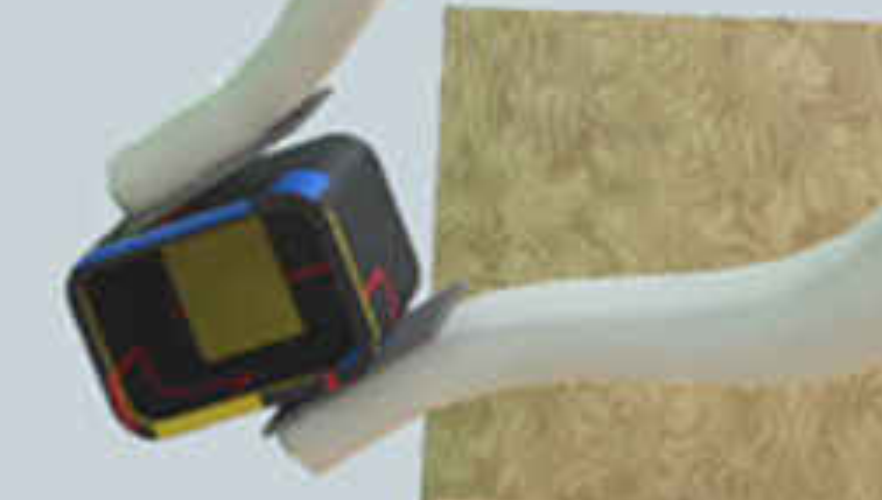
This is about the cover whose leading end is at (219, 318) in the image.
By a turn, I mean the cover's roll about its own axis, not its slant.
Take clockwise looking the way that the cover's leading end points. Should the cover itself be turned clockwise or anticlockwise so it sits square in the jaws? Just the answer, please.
clockwise
